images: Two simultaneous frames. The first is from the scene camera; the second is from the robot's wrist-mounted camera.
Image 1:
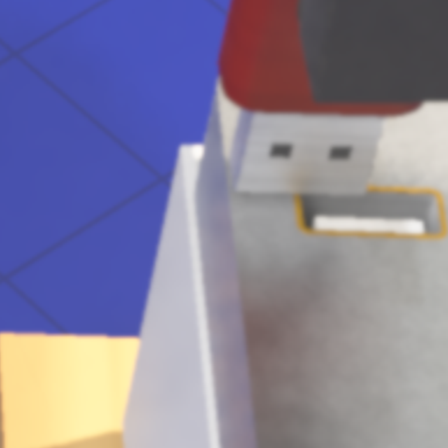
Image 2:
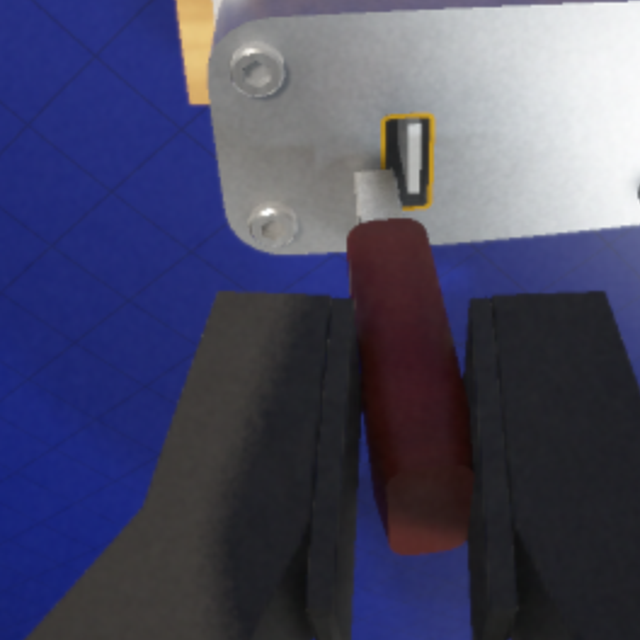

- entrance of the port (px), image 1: (370, 211)
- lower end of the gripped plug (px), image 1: (297, 176)
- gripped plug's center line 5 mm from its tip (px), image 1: (306, 138)
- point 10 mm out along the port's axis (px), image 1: (391, 133)
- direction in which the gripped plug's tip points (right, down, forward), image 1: [-0.07, 0.62, 0.78]
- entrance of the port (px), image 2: (407, 164)
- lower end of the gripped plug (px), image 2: (375, 210)
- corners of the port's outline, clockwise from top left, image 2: (385, 119), (430, 116), (427, 205), (386, 208)
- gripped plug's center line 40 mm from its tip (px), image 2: (428, 509)
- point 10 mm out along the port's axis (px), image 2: (419, 219)
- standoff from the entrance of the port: 0.2 mm
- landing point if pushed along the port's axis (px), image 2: (375, 209)
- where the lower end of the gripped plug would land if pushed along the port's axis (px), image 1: (296, 177)
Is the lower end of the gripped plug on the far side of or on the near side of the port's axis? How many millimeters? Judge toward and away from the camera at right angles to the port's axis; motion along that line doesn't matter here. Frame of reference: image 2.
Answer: far side, 5.7 mm
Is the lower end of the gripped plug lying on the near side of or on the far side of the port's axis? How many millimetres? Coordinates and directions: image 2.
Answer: far side, 5.7 mm
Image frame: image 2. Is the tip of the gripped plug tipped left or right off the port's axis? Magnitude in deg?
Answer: left, 1 degree
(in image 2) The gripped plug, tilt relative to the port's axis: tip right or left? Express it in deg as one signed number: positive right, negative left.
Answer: -1
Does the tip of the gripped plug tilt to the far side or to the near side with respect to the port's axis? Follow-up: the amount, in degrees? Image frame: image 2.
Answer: 0 degrees
